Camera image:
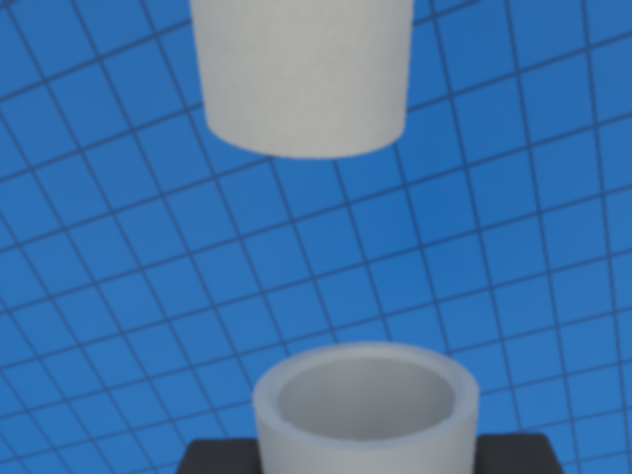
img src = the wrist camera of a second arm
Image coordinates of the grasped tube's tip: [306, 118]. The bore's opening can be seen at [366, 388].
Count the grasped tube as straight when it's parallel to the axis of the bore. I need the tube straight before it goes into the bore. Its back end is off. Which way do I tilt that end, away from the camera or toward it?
Away from the camera.
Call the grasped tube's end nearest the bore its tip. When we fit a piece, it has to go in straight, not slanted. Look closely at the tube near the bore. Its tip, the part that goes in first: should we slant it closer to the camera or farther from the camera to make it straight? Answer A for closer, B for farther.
A
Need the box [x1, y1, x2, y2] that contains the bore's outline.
[276, 350, 455, 435]
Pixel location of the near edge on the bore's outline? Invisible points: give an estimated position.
[371, 435]
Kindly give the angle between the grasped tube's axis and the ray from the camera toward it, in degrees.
72
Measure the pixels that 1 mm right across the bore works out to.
7.4
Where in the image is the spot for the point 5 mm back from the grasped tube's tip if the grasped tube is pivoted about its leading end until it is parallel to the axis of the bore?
[302, 61]
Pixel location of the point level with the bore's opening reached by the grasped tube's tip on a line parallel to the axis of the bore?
[326, 389]
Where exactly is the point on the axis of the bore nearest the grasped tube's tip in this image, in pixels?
[358, 118]
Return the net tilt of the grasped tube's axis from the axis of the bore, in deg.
12
